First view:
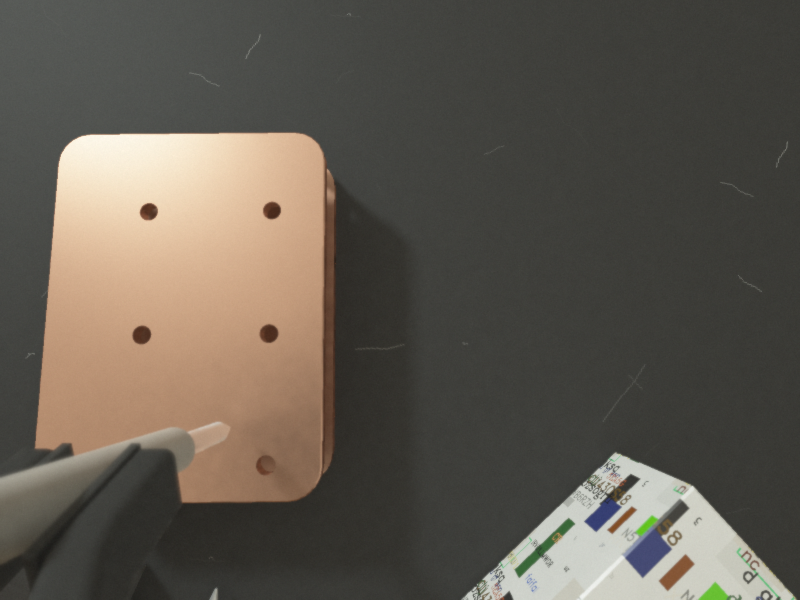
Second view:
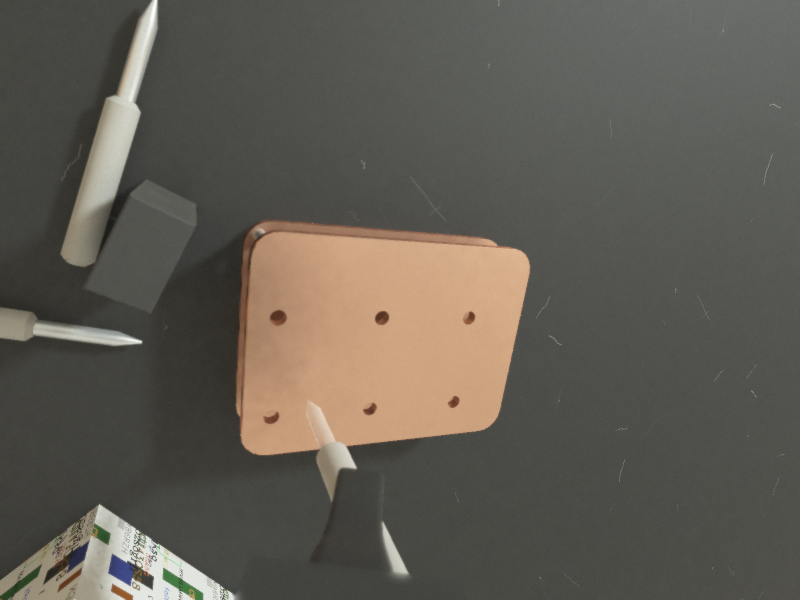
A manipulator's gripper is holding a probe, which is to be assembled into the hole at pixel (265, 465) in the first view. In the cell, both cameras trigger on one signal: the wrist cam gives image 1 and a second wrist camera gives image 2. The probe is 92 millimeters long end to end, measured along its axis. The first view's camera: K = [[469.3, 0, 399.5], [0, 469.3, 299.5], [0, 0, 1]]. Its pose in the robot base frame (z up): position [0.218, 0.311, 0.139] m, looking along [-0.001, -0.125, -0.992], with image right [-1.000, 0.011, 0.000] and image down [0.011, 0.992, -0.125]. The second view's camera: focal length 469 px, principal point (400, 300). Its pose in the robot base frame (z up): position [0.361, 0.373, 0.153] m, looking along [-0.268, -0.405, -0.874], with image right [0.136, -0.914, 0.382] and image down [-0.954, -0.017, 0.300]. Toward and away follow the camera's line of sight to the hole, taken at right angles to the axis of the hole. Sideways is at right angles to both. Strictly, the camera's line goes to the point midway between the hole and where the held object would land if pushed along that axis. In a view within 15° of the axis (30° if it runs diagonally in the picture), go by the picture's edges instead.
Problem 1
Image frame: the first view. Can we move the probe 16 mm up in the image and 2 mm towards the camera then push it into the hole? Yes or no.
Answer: No. That move goes the wrong way. Shift the probe 16 mm down in the image and 2 mm towards the camera. Then guide it straight in.
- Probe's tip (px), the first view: (229, 427)
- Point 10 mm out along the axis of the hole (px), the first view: (256, 473)
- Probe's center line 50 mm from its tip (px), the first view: (137, 464)
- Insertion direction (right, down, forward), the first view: [0.00, 0.13, 0.99]
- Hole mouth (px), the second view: (271, 417)
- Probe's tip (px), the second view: (308, 401)
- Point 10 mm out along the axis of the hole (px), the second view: (275, 430)
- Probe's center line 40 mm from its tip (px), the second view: (335, 464)
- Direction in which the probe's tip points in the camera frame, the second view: [-0.38, -0.30, 0.87]
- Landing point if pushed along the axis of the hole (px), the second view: (305, 393)
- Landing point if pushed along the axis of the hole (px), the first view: (236, 424)

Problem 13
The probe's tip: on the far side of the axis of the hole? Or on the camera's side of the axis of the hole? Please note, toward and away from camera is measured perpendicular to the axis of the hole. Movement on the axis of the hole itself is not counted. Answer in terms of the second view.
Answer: Camera's side

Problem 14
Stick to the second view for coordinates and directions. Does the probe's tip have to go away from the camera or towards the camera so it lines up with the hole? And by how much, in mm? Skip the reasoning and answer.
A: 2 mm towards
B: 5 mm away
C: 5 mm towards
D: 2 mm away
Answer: B
